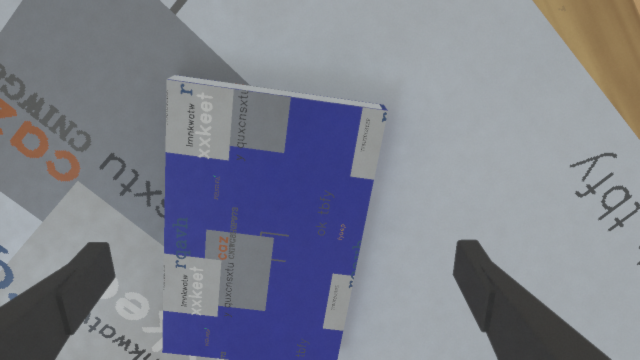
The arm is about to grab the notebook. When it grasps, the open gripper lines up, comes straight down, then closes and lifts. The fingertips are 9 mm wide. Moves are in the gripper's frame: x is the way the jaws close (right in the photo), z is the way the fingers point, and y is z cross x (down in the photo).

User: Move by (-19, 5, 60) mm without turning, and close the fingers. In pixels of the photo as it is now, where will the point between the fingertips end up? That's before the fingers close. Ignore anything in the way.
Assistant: (248, 191)

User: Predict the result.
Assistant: A finger hits the notebook on the way in.

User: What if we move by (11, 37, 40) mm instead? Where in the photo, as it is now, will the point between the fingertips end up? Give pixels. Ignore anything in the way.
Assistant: (322, 285)

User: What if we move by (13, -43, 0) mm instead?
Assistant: (331, 108)

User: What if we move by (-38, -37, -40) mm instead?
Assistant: (35, 198)

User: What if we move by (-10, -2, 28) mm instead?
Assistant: (261, 210)

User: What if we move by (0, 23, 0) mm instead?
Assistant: (286, 325)

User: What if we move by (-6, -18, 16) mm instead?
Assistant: (266, 179)

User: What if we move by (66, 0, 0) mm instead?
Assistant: (515, 257)
